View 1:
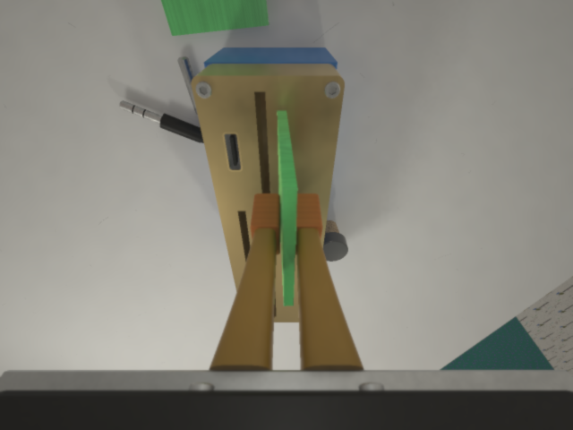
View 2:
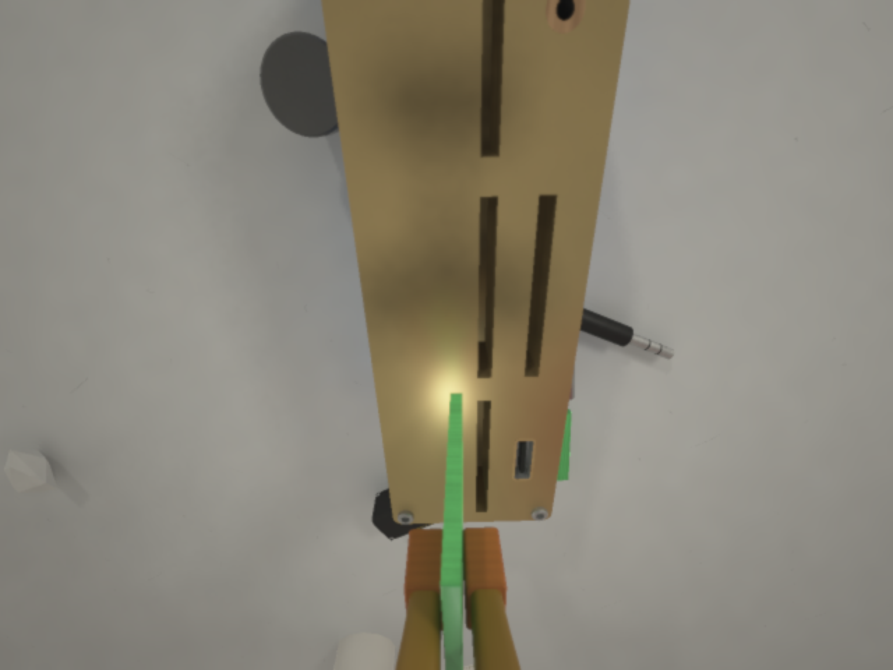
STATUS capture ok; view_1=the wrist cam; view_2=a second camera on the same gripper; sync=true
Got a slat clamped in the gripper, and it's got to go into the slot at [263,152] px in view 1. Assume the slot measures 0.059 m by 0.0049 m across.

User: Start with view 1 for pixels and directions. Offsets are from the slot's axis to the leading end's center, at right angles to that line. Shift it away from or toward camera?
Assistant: Toward
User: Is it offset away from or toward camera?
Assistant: Away
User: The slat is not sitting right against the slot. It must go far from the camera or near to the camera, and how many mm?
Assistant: Near to the camera, by 5.6 mm.
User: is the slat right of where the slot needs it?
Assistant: yes
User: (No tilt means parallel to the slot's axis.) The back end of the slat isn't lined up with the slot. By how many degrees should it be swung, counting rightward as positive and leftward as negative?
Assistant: -3°
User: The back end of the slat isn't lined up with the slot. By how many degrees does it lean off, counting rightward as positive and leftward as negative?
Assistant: +3°
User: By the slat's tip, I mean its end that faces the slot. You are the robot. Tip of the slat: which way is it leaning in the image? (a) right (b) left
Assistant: b
